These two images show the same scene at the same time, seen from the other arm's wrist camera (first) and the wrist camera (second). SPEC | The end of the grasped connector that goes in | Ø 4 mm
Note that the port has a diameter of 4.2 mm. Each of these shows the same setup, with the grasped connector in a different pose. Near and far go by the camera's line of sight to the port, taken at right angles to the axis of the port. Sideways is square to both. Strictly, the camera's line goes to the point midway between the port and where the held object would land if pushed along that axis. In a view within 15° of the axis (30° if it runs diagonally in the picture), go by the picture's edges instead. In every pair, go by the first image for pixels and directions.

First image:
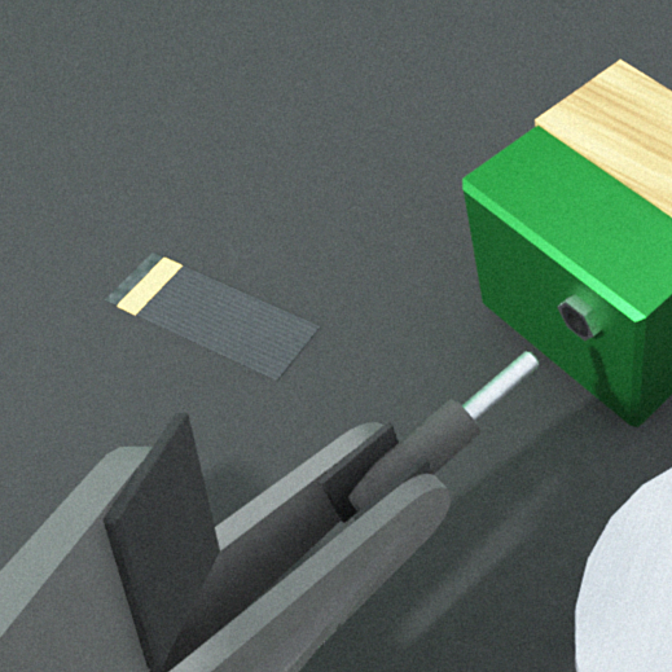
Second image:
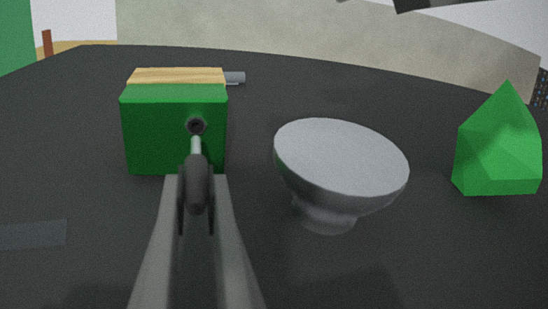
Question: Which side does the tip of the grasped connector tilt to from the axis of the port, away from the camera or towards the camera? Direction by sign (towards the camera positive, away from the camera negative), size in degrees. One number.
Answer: 0.0
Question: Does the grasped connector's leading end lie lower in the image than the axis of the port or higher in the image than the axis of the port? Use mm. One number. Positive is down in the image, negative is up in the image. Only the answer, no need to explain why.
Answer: 0.0
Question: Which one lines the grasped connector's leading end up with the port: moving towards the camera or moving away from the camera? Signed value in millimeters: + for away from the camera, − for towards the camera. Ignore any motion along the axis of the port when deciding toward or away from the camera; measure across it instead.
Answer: -0.1

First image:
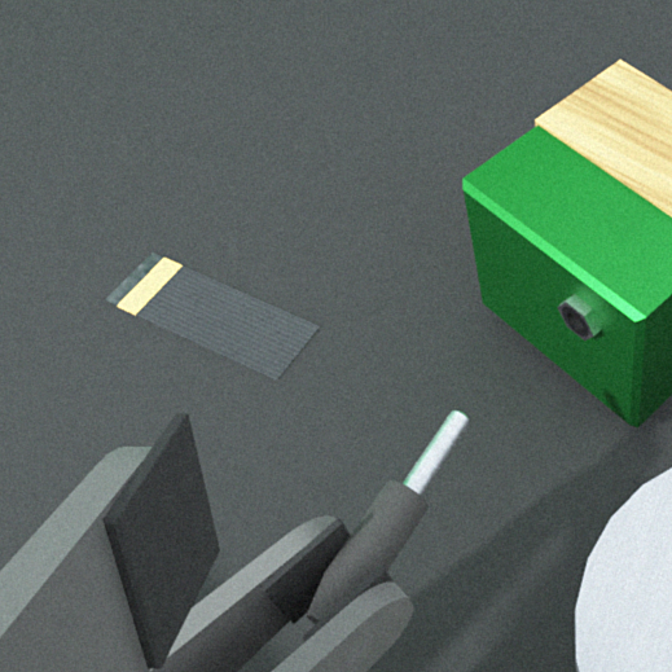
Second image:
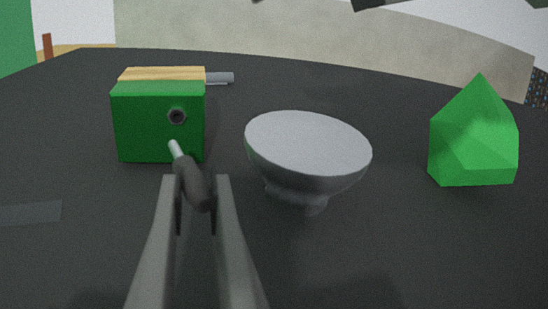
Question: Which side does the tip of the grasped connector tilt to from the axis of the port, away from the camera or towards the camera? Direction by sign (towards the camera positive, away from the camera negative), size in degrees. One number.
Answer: -9.7
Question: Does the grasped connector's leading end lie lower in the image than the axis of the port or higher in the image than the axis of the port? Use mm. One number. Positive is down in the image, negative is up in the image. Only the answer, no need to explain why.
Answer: -0.6
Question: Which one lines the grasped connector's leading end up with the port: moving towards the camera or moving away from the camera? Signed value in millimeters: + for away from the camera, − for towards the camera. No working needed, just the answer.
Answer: 1.2

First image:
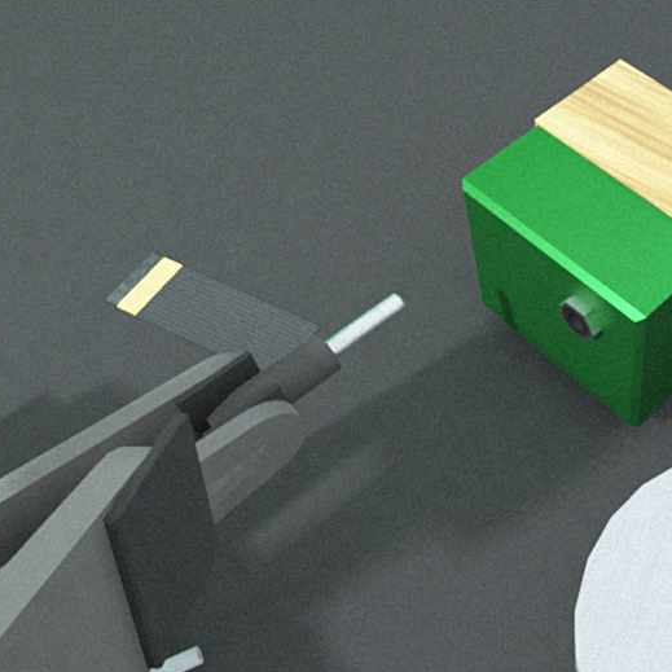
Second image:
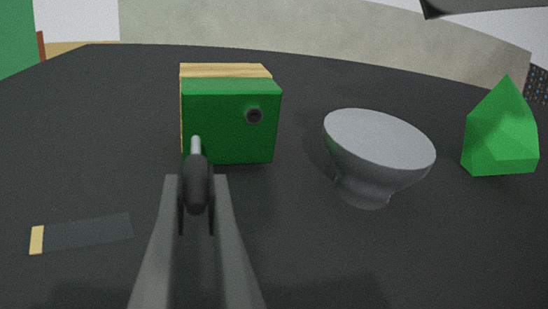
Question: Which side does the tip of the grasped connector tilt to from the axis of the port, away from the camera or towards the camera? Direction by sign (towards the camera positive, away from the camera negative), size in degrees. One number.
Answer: 1.1
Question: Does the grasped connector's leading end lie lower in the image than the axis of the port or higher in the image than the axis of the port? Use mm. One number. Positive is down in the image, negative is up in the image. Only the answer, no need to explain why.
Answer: -25.8
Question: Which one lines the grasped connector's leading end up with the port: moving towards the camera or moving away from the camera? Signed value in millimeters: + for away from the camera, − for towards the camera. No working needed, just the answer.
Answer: -15.7

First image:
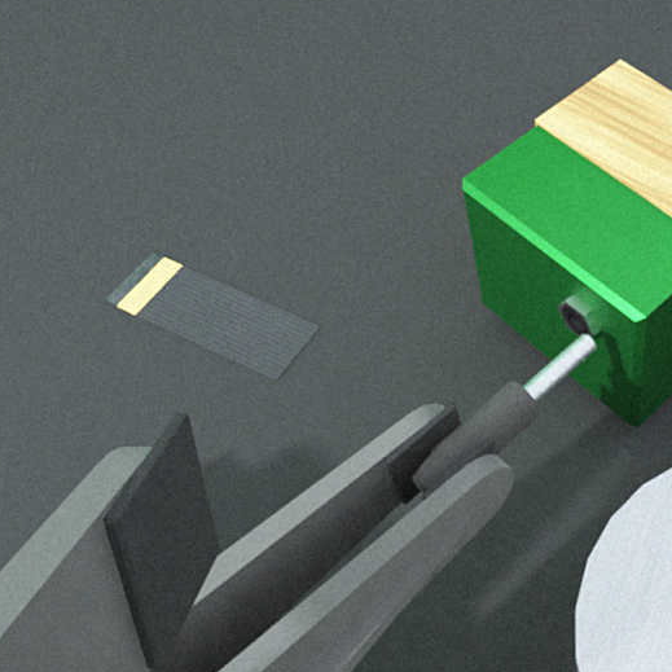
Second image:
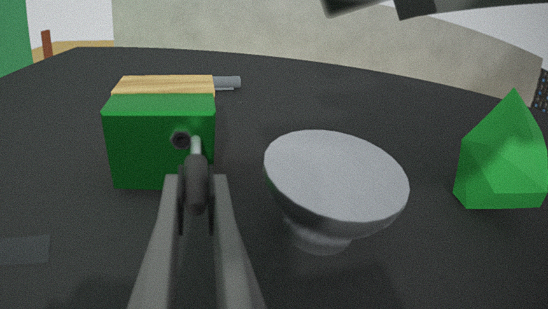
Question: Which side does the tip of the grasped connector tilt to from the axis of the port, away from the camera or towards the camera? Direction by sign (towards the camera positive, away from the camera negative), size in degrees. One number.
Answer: 0.0
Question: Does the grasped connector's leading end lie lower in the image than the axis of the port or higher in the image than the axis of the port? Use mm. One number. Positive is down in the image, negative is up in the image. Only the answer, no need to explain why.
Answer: 4.9
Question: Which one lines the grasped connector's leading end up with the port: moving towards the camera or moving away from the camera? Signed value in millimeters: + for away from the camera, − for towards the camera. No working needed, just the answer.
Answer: 4.4

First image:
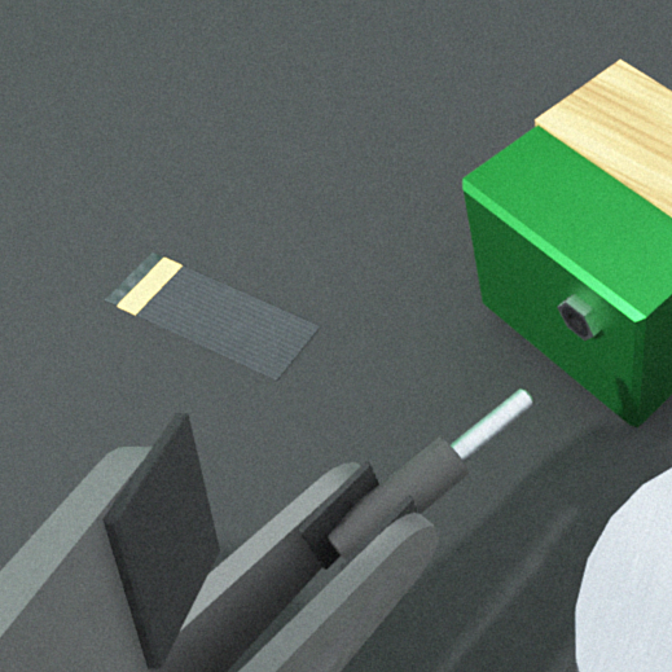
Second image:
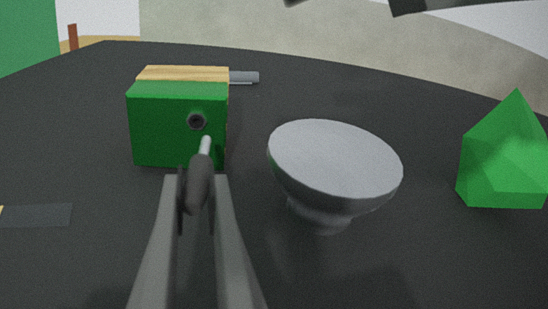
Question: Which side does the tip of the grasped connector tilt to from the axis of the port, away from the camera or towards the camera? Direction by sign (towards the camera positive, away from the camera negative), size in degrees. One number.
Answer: 1.1
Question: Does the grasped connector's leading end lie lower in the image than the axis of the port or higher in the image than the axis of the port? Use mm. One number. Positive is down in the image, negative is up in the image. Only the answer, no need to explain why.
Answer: 4.9
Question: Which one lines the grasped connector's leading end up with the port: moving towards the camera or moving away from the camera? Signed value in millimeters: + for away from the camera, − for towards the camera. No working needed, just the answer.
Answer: 4.2
